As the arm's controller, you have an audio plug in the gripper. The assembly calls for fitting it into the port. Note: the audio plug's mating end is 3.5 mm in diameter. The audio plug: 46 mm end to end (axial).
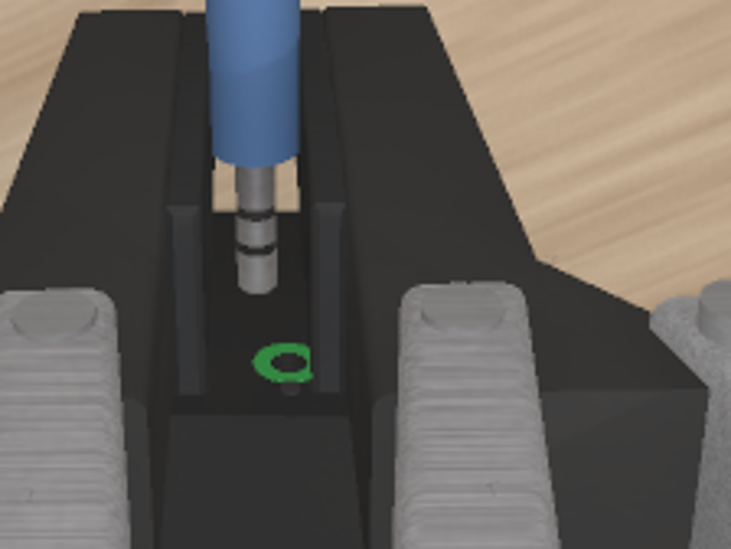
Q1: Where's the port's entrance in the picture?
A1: (289, 362)
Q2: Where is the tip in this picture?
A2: (257, 287)
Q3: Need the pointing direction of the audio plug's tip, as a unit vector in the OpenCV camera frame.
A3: [0.02, 0.91, 0.40]
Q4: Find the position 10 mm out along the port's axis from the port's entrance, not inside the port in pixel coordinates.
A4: (290, 274)
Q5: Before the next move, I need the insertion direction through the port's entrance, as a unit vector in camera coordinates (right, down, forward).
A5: [0.00, 0.93, 0.38]
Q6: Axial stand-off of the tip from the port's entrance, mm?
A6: 15 mm
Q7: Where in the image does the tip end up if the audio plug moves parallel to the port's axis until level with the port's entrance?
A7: (256, 424)
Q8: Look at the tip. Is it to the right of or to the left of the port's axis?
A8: left
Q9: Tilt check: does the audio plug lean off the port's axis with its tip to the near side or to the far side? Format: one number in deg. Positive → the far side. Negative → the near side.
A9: 2
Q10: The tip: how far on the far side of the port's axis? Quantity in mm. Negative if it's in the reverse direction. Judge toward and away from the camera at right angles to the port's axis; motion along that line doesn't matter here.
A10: -11
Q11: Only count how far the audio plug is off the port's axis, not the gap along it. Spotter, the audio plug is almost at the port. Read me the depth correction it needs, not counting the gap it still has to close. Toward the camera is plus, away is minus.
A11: -11 mm
